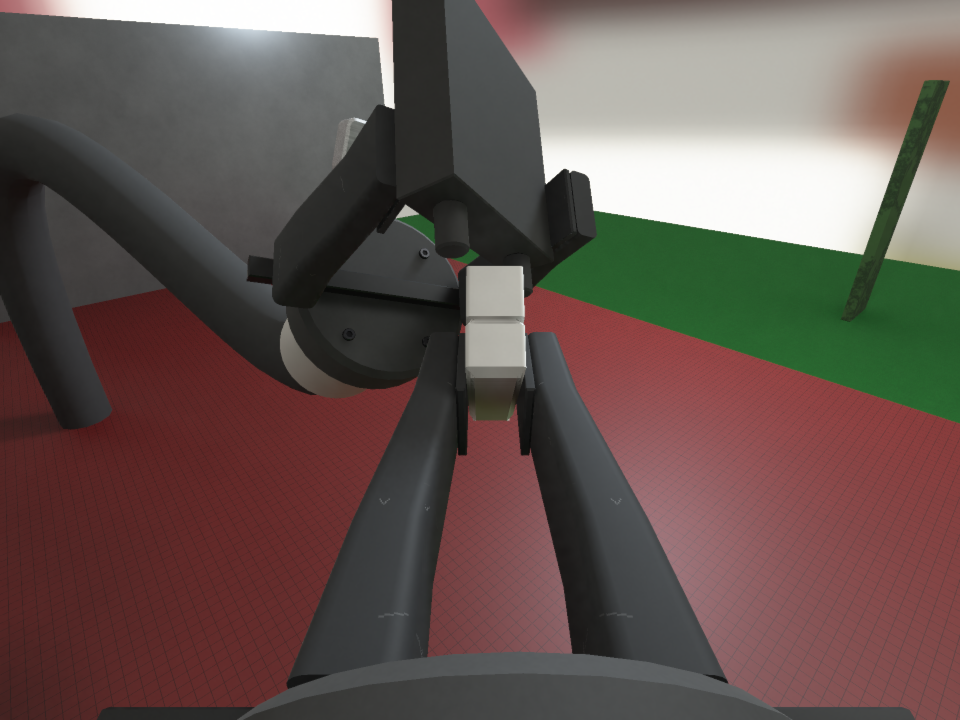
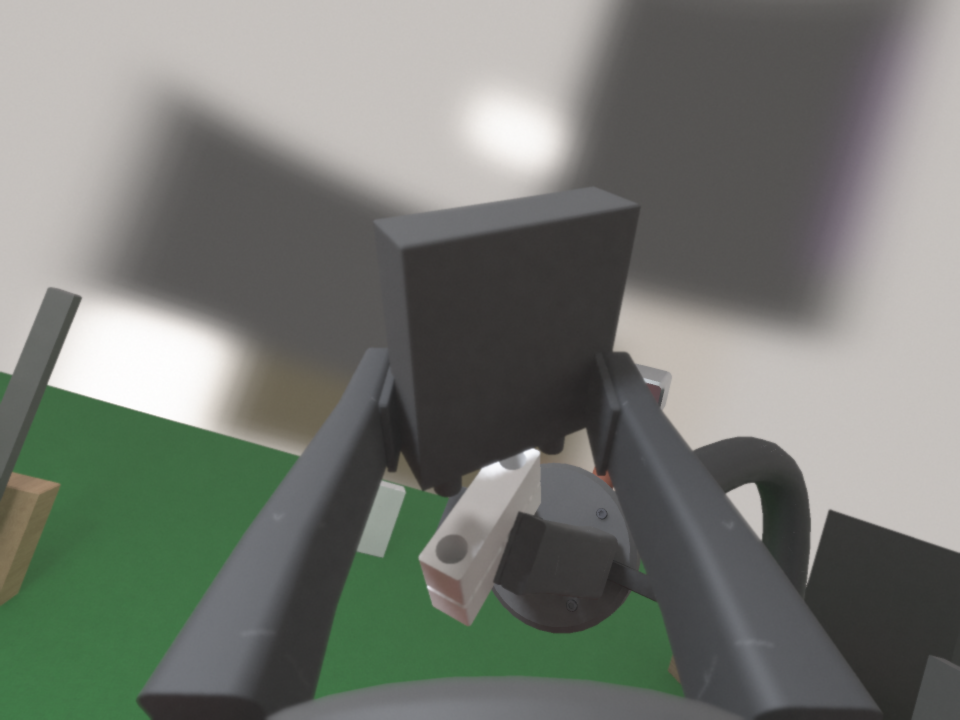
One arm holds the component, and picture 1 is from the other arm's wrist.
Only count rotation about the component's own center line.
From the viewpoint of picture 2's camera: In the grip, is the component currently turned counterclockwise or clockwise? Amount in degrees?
counterclockwise, 29°
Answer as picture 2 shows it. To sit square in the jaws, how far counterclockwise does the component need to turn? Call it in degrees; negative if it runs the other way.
-29
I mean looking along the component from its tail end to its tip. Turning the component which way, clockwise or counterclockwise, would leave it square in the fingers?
clockwise
